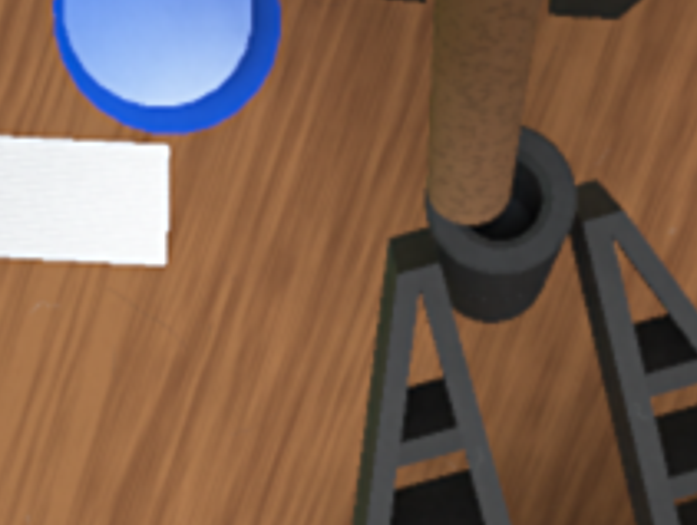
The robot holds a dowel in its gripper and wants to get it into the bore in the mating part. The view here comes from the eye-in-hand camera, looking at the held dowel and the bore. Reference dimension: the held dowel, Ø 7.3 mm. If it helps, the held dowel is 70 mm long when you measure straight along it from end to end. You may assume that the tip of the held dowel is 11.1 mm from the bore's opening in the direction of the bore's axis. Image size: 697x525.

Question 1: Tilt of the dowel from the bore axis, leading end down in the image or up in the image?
down

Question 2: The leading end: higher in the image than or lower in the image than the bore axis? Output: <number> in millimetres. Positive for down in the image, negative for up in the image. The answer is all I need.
+0.9
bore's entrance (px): (500,197)
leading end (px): (468,185)
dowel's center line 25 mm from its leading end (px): (483,33)
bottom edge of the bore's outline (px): (500,240)
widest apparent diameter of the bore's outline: 86 px
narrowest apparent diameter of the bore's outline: 85 px
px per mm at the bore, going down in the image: 10.7
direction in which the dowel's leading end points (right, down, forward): [-0.02, 0.26, 0.97]
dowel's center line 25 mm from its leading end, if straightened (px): (470,122)
